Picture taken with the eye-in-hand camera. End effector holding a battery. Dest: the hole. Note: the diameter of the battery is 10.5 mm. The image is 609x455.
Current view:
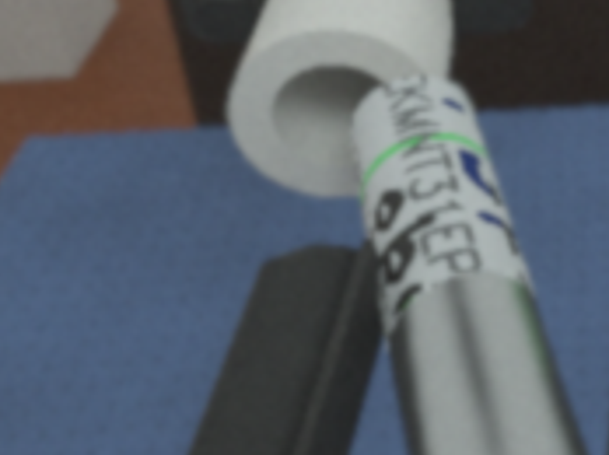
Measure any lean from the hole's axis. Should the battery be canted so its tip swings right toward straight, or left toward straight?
Right
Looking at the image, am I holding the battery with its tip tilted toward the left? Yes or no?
Yes
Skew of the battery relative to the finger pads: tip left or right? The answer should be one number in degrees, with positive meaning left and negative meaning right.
+24.6
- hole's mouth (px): [336, 116]
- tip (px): [411, 124]
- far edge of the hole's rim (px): [327, 165]
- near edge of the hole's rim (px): [346, 65]
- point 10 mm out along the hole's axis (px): [317, 191]
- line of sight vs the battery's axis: 36.2 degrees
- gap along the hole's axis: 2 mm
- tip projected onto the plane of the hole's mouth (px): [413, 111]
